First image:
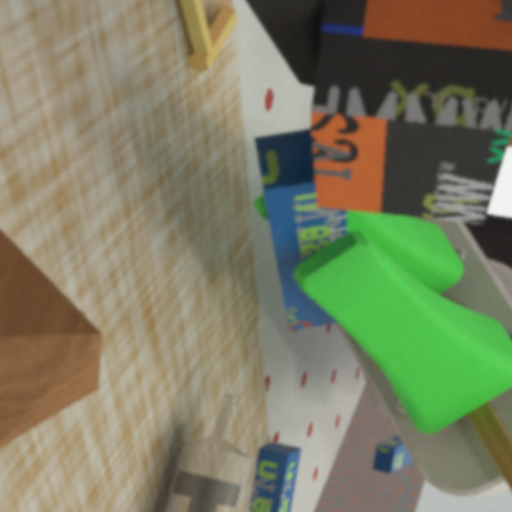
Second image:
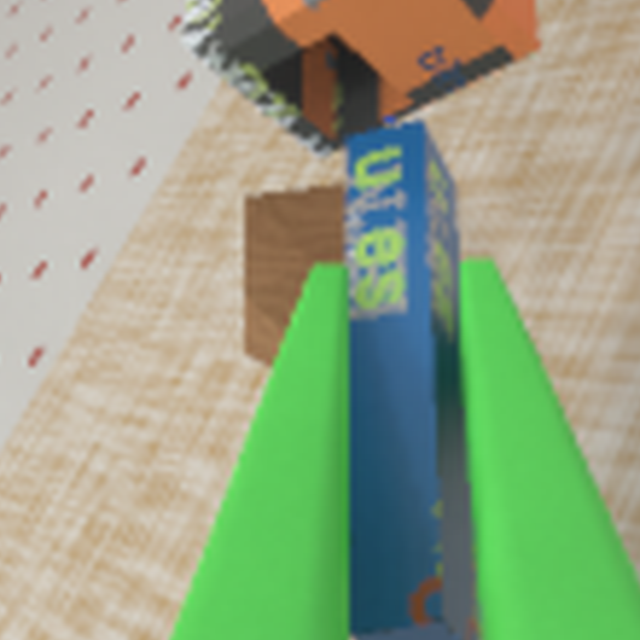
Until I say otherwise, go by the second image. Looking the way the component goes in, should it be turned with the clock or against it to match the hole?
Against it

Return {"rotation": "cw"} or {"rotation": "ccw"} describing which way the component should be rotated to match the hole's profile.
{"rotation": "ccw"}

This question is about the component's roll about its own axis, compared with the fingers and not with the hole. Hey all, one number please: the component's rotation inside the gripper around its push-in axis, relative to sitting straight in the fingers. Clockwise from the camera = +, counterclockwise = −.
-18°

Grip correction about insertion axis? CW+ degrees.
+18°

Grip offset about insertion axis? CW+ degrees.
-18°

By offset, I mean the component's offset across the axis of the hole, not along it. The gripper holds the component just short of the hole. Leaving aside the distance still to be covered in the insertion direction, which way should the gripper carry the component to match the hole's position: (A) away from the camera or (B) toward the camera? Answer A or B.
B

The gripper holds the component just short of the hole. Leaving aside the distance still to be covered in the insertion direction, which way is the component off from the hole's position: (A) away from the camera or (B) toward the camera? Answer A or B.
A

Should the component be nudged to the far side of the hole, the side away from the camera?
No

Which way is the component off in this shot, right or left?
It's off to the right.

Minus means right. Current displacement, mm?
-9 mm

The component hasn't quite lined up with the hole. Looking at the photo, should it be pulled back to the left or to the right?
It should be pulled back to the left.
